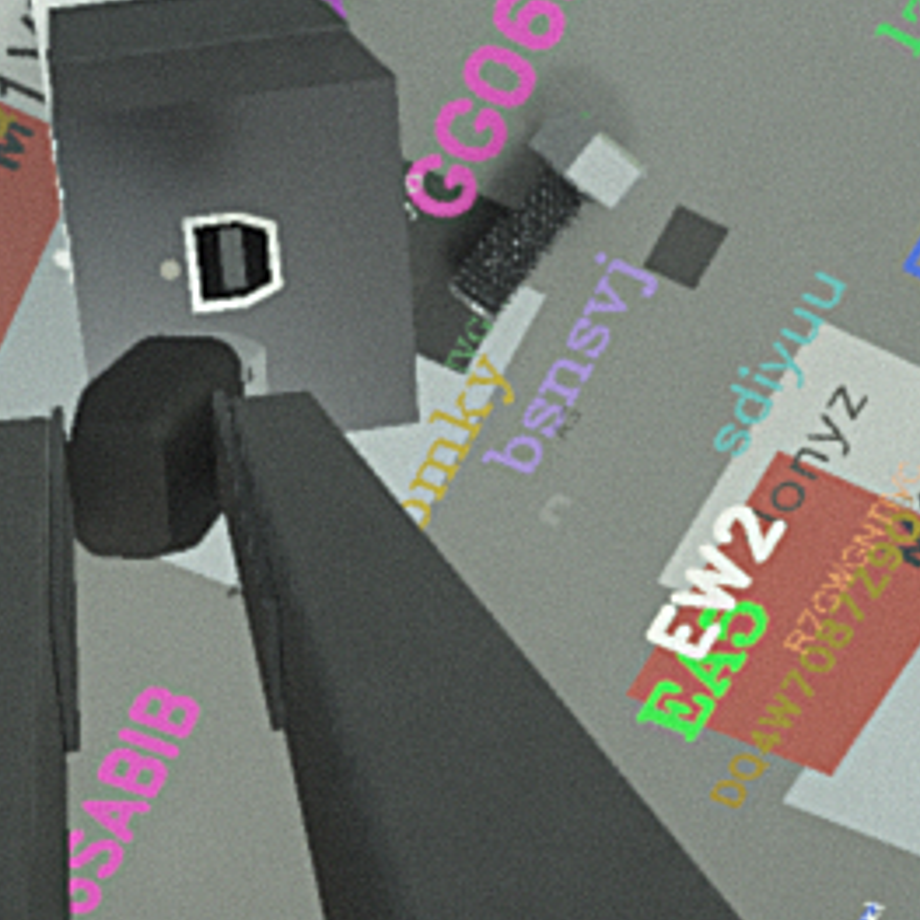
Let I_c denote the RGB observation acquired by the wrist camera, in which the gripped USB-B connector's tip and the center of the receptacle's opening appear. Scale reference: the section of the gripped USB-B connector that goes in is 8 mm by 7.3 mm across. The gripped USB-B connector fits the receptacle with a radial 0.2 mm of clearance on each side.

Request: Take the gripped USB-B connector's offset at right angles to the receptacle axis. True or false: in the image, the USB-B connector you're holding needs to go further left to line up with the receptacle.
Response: False

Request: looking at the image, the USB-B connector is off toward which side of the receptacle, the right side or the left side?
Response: the left side

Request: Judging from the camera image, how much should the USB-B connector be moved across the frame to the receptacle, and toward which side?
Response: 4 mm toward the right

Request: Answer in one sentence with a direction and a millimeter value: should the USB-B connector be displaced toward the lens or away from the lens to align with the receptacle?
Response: It should be displaced 2 mm toward the lens.

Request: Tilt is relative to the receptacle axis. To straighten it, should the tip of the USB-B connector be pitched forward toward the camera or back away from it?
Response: The tip should be pitched forward toward the camera.

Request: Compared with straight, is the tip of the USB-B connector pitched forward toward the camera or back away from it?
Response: The tip is pitched back away from the camera.

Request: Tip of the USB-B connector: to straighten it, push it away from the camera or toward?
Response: Toward

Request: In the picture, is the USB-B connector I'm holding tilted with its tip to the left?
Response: No

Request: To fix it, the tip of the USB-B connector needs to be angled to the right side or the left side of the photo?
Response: It needs to be angled to the left side.

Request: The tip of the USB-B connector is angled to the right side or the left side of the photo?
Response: It is angled to the right side.
